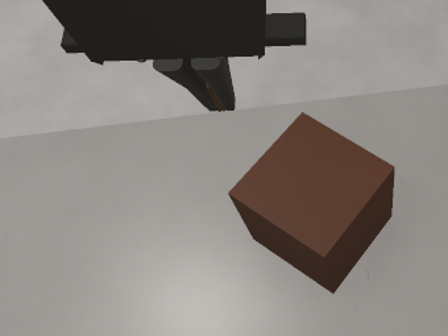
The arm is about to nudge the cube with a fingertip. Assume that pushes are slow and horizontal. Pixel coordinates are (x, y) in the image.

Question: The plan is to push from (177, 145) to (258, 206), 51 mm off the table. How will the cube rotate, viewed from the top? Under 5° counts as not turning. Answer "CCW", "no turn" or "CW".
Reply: CCW
